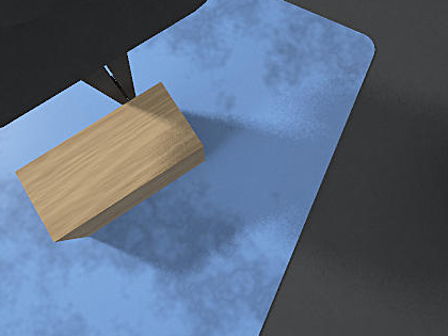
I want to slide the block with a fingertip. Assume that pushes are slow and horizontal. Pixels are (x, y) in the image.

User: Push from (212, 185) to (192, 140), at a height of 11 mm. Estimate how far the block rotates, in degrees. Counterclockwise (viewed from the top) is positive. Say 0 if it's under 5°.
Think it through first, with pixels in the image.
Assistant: In the image, it goes mostly up.
The center of mass is at (121, 165). Projected to the push's height, it's at (128, 169).
The push's line passes right of the center of mass.
Pushing up, right of the center of mass, turns it counterclockwise.
Answer: 20
